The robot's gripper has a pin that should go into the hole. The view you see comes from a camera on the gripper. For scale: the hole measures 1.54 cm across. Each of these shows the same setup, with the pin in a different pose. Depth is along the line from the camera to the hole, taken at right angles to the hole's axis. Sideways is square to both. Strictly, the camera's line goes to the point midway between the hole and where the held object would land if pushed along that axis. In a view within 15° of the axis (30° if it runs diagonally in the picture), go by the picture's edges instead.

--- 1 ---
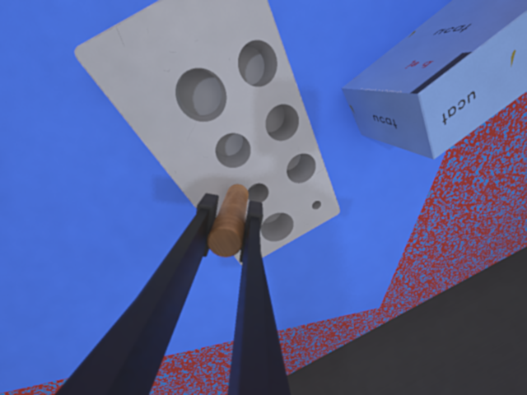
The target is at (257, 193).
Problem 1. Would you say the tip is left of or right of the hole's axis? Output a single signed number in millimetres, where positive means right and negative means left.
-12
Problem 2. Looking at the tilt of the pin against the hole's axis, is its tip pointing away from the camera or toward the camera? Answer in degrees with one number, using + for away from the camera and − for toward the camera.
13

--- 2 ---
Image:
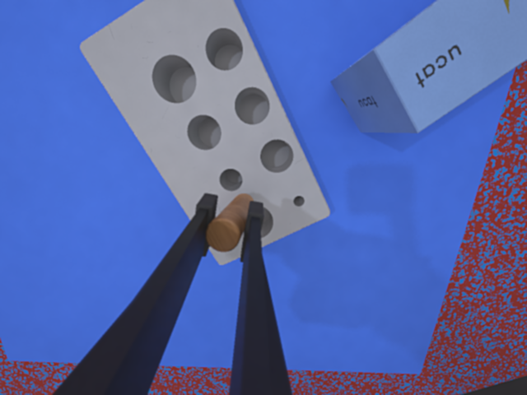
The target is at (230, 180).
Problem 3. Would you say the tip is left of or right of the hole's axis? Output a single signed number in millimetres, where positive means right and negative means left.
14
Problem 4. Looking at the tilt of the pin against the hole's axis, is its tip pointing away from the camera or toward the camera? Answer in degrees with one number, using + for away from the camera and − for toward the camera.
4

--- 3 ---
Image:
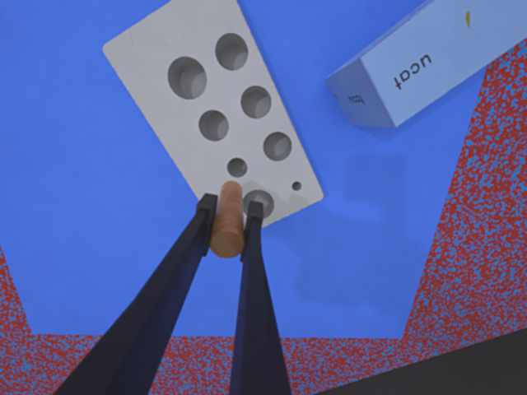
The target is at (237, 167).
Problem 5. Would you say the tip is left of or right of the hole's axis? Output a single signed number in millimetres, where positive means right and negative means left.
-1
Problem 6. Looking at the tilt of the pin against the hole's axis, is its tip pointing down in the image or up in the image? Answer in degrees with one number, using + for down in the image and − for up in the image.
-3

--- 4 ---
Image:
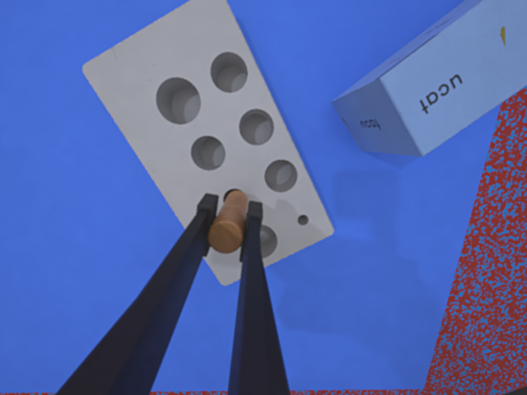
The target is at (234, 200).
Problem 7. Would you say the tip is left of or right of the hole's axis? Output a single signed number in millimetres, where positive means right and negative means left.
2
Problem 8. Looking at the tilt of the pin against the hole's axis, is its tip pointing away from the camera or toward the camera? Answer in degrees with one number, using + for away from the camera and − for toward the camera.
1

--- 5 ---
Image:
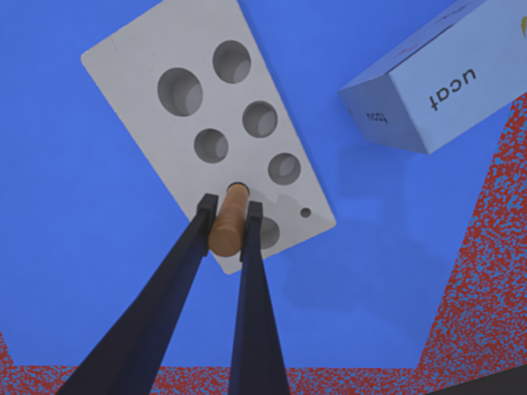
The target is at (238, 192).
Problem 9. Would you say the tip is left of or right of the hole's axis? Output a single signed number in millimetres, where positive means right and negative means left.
0
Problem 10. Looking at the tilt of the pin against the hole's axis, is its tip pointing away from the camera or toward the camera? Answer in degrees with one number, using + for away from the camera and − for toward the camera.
0

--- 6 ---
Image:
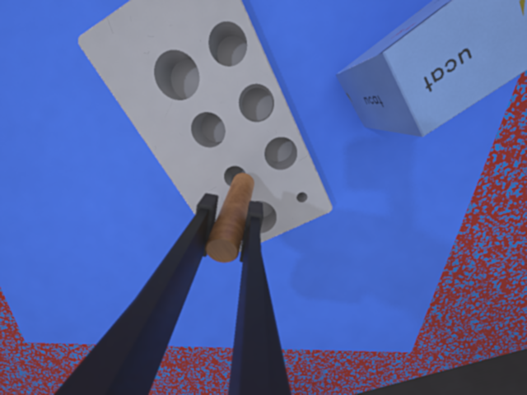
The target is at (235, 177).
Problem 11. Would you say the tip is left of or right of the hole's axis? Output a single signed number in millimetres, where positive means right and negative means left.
6
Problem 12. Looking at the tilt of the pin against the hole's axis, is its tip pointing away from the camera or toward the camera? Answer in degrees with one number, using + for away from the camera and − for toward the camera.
-10

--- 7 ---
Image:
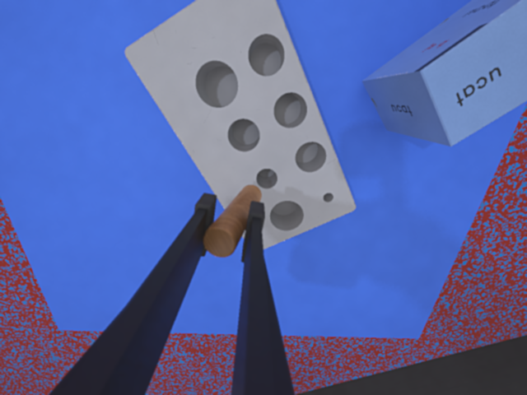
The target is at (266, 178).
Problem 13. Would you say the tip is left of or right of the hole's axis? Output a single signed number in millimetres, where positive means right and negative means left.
-10
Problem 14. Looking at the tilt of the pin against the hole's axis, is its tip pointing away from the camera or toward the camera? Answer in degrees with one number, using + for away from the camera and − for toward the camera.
4

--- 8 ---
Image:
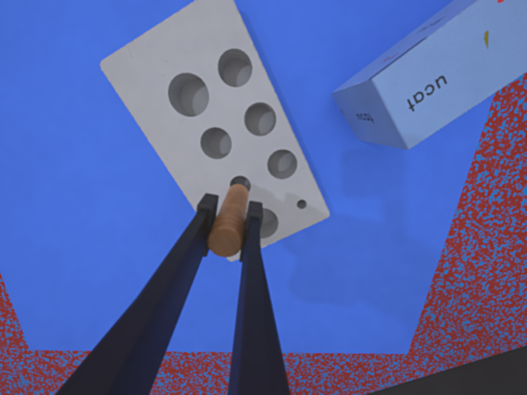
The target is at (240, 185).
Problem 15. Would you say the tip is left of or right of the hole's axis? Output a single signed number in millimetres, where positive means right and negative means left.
0
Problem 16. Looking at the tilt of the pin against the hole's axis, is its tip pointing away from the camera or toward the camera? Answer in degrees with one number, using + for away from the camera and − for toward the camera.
0
